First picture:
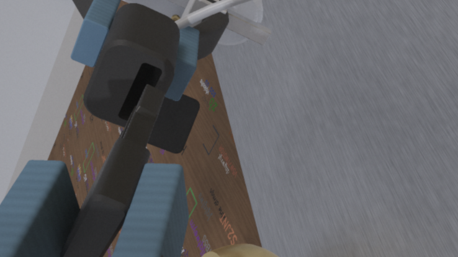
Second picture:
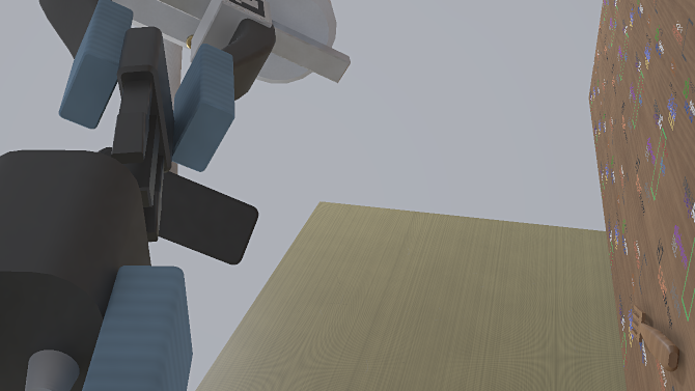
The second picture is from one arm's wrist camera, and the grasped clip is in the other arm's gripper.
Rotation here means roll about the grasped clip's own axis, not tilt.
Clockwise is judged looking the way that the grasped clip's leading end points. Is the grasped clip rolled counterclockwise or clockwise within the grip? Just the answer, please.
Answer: Clockwise
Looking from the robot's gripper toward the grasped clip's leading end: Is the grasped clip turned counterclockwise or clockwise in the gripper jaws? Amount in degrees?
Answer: Clockwise, 31°
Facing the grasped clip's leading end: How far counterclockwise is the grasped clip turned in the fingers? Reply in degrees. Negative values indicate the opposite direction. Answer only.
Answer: 31
